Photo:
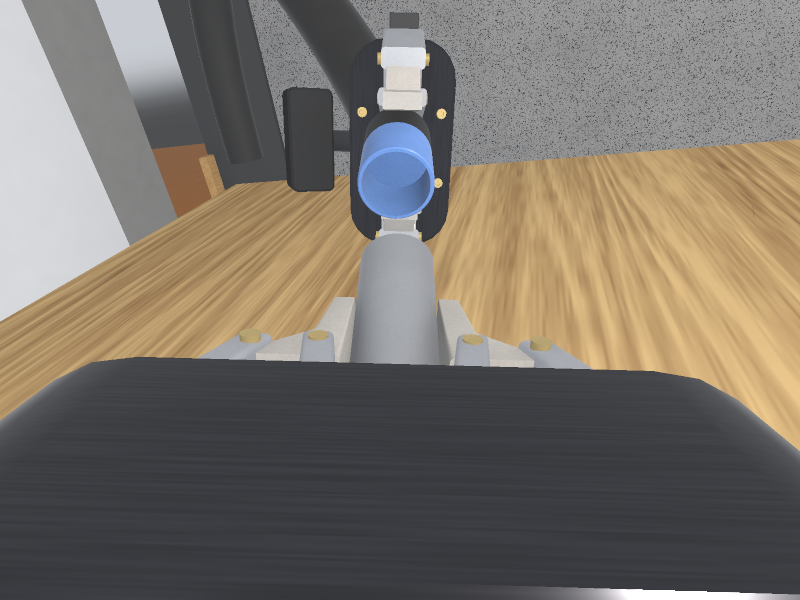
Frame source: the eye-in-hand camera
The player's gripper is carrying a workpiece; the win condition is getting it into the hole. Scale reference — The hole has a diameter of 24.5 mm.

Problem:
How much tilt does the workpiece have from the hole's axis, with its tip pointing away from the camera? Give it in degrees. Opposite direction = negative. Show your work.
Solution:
Tip at (397, 263)
30 mm back along its center line: (395, 329)
If it were straight, that would be at (395, 324)
The difference has a component of 5.4 px farther from the camera
At about 2.58 px/mm, that's 5.4 / 2.58 = 2.1 mm
Its back end leans asin(2.1 / 30) = 4° that way, so its tip points closer to the camera
=> -4
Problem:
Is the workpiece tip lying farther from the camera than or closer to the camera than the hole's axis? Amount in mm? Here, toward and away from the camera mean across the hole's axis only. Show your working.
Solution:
Tip at (397, 263), hole at (396, 185)
Gap along the axis ≈ 26.3 mm
Pushed straight in, it lands at (398, 222)
Its miss has a component of 37.1 px farther from the camera
Scale that way ≈ 2.48 px/mm
Offset = 37.1 / 2.48 = 15.0 mm
=> Farther, 15.0 mm
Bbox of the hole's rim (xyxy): [361, 151, 430, 215]
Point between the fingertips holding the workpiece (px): (395, 320)
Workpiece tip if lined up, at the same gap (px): (394, 223)
